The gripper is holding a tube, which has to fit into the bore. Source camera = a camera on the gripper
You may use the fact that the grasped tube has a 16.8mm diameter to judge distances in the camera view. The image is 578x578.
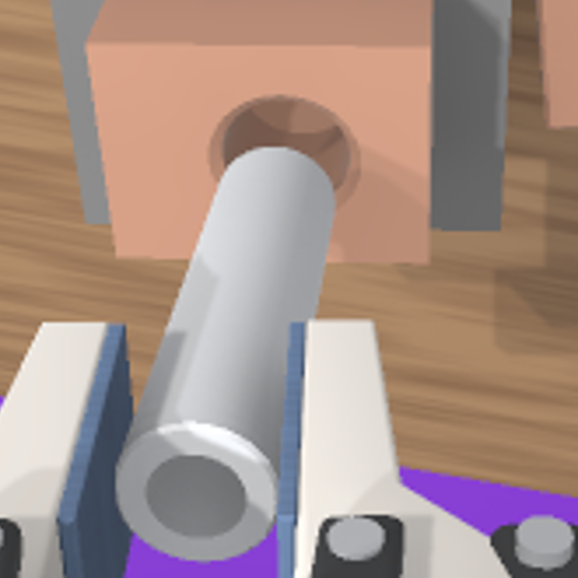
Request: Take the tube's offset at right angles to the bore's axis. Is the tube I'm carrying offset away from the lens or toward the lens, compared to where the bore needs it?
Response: It's offset toward the lens.

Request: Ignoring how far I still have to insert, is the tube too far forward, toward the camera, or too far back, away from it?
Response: It's too far forward.

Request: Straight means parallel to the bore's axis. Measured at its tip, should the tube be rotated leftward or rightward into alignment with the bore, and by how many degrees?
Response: Leftward, 2°

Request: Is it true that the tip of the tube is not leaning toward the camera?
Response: Yes

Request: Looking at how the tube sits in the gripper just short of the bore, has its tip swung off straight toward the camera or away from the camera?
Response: Its tip has swung 9° away from the camera.
